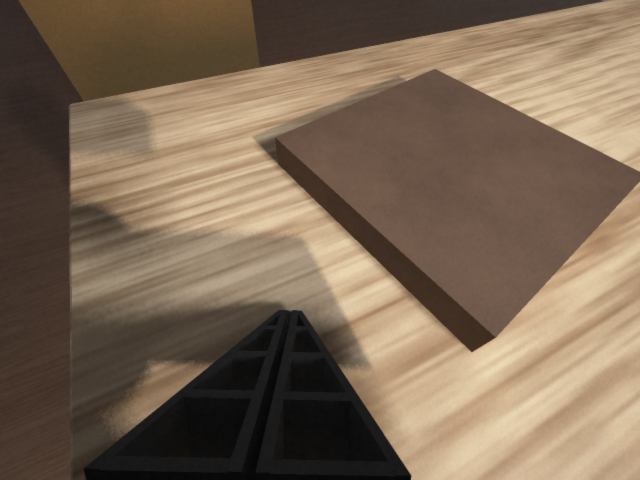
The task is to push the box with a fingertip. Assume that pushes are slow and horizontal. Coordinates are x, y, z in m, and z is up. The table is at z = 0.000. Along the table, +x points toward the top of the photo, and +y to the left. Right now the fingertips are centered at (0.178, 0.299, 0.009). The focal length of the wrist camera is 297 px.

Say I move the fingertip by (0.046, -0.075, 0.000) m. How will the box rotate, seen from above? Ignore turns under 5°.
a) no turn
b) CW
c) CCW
c
